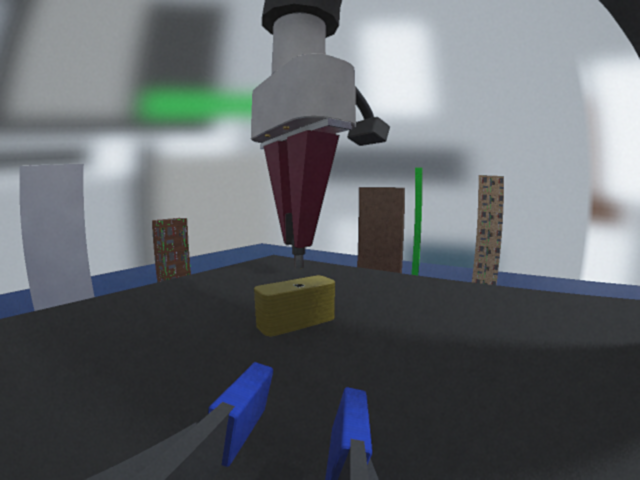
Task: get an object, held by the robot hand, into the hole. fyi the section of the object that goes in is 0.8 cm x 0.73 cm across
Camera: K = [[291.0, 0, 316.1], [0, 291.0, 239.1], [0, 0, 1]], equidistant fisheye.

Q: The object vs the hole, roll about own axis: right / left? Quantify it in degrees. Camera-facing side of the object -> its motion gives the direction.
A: Hard to tell from this view: somewhere between 47° left and 4° right. A closer look or another angle would help.
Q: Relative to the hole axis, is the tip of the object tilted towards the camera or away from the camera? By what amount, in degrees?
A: Hard to tell from this view: somewhere between 16° towards and 12° away. A closer look or another angle would help.
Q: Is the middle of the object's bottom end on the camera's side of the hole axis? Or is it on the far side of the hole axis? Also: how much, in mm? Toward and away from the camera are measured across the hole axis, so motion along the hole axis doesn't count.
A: Hard to tell from this view: somewhere between 11.0 mm to the camera's side and 2.0 mm to the far side. I'd look again from closer, or from another side.
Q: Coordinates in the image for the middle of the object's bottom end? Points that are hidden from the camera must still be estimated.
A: (299, 267)
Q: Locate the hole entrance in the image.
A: (299, 285)
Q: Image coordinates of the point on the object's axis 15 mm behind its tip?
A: (298, 250)
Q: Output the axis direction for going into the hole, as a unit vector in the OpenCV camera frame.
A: [0.00, 0.99, 0.15]
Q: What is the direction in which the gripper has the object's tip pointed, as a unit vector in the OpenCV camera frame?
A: [0.03, 0.99, 0.11]
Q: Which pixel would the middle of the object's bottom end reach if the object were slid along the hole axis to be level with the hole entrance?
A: (299, 286)
